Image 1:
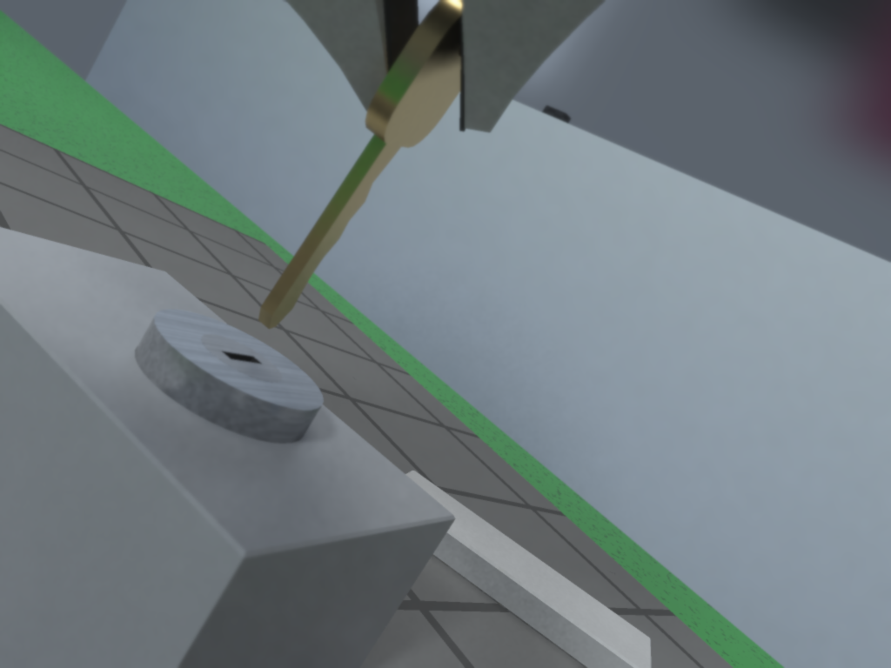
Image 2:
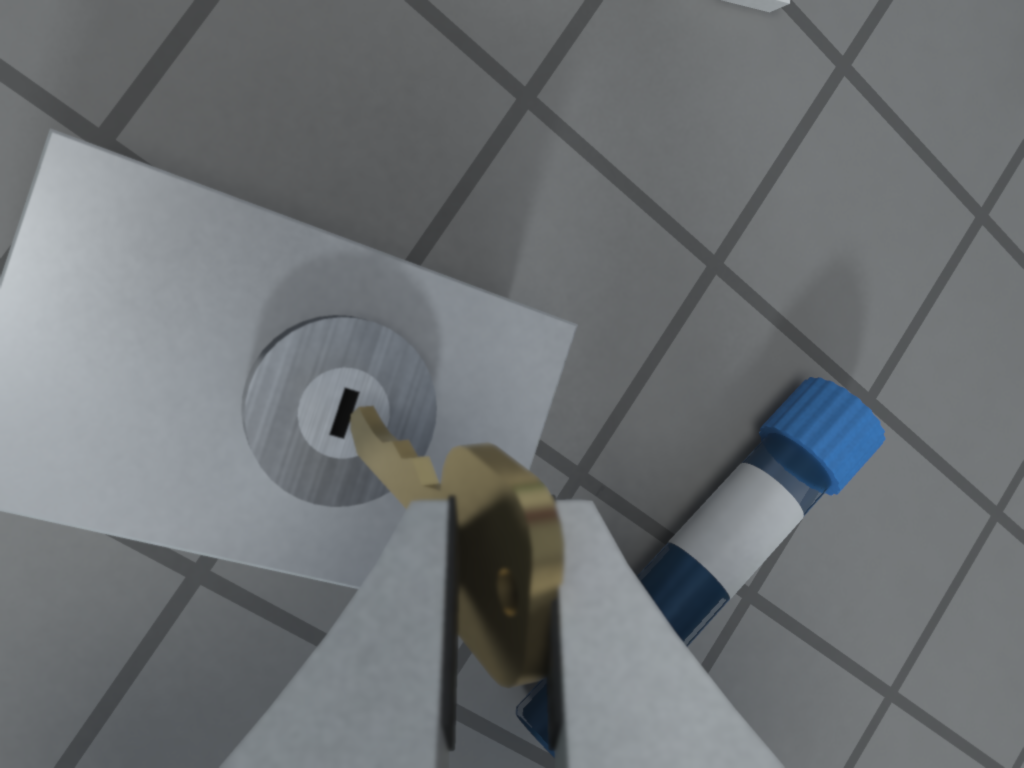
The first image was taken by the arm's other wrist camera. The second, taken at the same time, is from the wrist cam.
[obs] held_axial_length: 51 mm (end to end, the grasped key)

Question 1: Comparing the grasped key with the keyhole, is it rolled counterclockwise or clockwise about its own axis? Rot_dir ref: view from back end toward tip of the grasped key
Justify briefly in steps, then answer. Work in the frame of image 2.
Across its tip, its midline runs from (350, 422) to (365, 420)
Matched to the keyhole, that would run from (351, 419) to (365, 423)
So it's rolled about 20° counterclockwise
So: counterclockwise
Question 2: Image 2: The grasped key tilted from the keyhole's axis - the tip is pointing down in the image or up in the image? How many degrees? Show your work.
Tip at (358, 421)
50 mm back along its center line: (538, 604)
If it were straight, that would be at (478, 518)
The difference has a component of 97.7 px down in the image
At about 11.64 px/mm, that's 97.7 / 11.64 = 8.4 mm
Its back end leans asin(8.4 / 50) = 10° that way, so its tip points up in the image
So: up, 10°
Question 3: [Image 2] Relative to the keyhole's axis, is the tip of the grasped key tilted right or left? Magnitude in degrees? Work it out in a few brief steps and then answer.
Tip at (358, 421)
50 mm back along its center line: (538, 604)
If it were straight, that would be at (478, 518)
The difference has a component of 64.5 px right
At about 11.35 px/mm, that's 64.5 / 11.35 = 5.7 mm
Its back end leans asin(5.7 / 50) = 7° that way, so its tip points left
So: left, 7°
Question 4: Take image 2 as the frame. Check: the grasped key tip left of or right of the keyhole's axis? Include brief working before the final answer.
Tip at (358, 421), keyhole at (344, 413)
Gap along the axis ≈ 6.3 mm
Pushed straight in, it lands at (349, 414)
Its miss has a component of 4.8 px right
Scale that way ≈ 7.2 px/mm
Offset = 4.8 / 7.2 = 0.7 mm
So: right
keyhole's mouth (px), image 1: (242, 357)
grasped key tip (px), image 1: (267, 323)
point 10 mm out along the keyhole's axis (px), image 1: (276, 299)
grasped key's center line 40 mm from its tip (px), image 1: (426, 84)
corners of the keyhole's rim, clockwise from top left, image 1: (220, 351), (253, 356), (262, 364), (230, 359)
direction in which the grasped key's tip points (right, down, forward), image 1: [-0.58, 0.76, 0.31]
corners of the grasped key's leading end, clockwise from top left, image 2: (350, 415), (365, 413), (365, 428), (350, 429)
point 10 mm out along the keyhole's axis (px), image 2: (358, 424)
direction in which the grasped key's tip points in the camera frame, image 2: [-0.45, -0.28, 0.85]
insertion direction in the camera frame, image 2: [-0.36, -0.12, 0.93]
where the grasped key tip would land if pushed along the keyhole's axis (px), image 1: (245, 360)
